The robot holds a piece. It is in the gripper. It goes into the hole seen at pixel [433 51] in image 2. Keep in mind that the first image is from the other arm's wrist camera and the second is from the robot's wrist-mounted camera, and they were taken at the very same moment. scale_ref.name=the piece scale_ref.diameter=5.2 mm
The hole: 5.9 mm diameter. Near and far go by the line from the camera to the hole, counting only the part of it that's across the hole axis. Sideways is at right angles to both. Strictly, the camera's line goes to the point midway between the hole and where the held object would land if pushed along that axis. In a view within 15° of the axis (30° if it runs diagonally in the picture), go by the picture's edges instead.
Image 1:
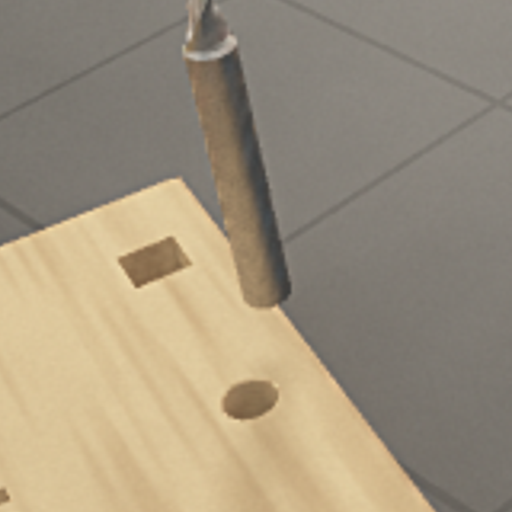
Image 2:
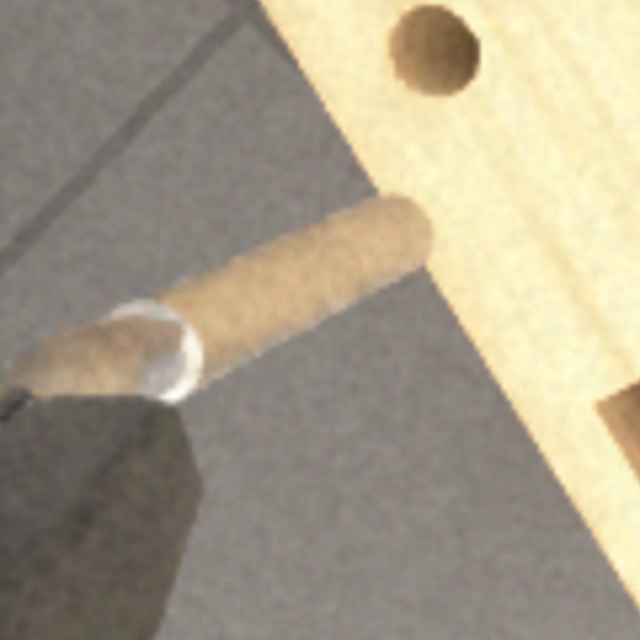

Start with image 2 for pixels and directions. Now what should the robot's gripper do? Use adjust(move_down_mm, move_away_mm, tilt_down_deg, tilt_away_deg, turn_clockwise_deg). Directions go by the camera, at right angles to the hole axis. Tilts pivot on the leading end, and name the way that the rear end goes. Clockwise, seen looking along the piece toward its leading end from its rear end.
adjust(-9.6, -5.8, 0, -1, 0)
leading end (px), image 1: (268, 296)
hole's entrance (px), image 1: (249, 398)
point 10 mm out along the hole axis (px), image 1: (230, 327)
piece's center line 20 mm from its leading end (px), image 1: (233, 149)
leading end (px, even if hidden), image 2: (397, 231)
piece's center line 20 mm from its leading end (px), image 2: (262, 297)
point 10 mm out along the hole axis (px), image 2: (376, 68)
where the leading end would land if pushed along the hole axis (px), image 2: (421, 219)
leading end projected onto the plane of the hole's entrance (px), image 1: (275, 326)
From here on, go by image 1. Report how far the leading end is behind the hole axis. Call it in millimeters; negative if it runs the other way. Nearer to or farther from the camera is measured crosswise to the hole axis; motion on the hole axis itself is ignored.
10.3
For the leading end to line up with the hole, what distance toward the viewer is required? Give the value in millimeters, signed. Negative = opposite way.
10.3
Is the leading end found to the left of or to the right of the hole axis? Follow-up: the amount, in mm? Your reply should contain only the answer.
right, 4.5 mm
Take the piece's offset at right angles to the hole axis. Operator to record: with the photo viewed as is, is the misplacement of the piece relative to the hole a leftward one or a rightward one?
Rightward
